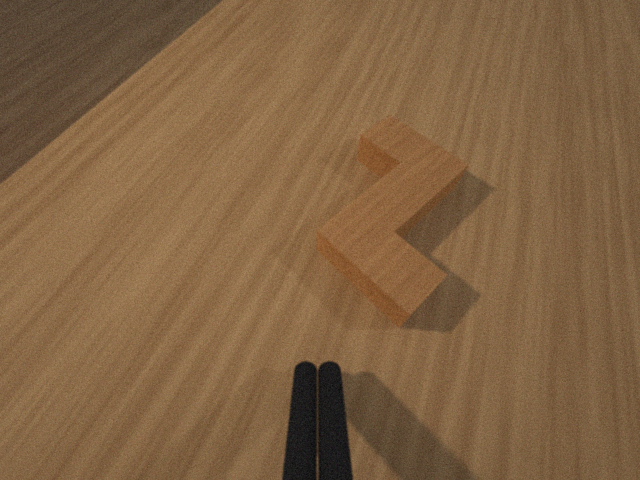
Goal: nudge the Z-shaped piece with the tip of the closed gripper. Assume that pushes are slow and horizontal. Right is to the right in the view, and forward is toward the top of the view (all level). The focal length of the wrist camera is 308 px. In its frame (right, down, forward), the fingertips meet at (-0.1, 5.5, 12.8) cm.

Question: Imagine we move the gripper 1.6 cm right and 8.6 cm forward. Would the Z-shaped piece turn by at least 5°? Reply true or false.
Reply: true

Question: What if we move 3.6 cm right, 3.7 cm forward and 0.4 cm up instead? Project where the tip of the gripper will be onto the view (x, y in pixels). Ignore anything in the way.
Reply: (395, 284)

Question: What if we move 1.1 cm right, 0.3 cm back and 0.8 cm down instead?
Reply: (342, 381)

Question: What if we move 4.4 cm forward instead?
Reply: (317, 274)
